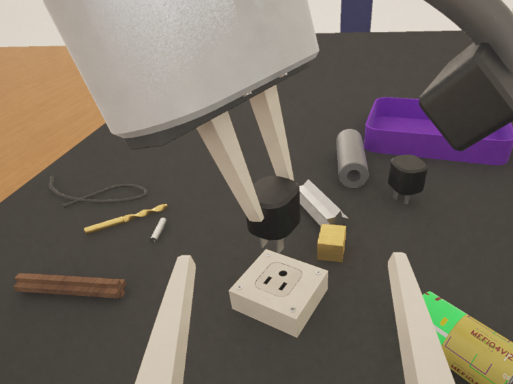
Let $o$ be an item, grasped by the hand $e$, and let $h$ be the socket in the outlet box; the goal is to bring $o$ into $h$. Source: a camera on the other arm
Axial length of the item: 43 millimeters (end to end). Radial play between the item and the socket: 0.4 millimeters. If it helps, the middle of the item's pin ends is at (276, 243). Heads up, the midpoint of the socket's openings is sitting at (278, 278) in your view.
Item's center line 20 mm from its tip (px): (274, 219)
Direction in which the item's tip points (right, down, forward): [0.04, 0.80, 0.60]
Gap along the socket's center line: 32.5 mm
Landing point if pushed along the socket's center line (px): (279, 277)
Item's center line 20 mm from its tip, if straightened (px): (274, 219)
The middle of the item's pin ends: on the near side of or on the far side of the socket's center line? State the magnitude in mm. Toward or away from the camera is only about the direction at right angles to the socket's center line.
0.8 mm to the far side
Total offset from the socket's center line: 0.8 mm
